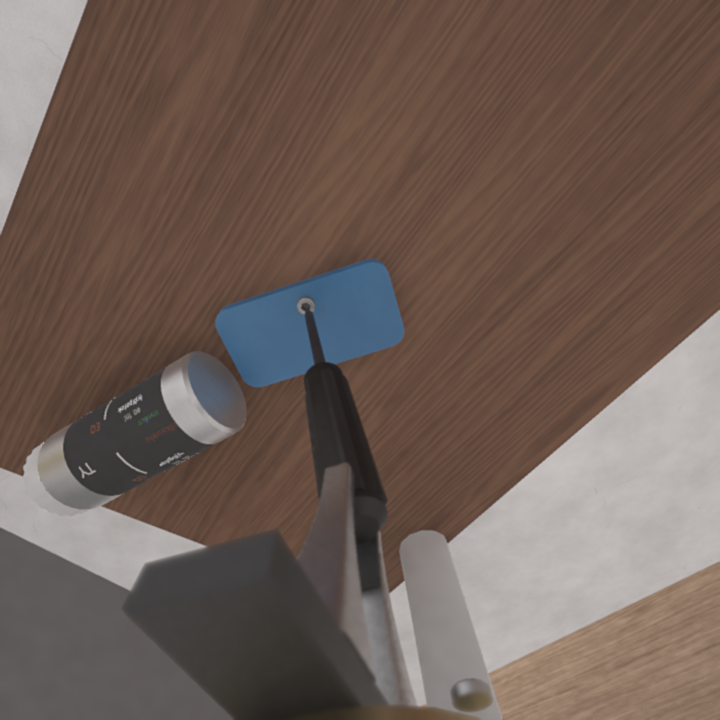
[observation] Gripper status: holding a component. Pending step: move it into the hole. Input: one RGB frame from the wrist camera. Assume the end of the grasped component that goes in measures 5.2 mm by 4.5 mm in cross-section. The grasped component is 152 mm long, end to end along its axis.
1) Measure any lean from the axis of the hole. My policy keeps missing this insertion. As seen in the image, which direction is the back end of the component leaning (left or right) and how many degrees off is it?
Right, 7 degrees
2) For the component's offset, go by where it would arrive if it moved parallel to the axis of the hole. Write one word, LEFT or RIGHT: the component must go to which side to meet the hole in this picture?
LEFT
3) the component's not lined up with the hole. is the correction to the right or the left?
to the left
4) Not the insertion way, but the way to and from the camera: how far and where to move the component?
1.8 mm closer to the camera
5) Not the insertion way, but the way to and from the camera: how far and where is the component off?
1.8 mm too far from the camera
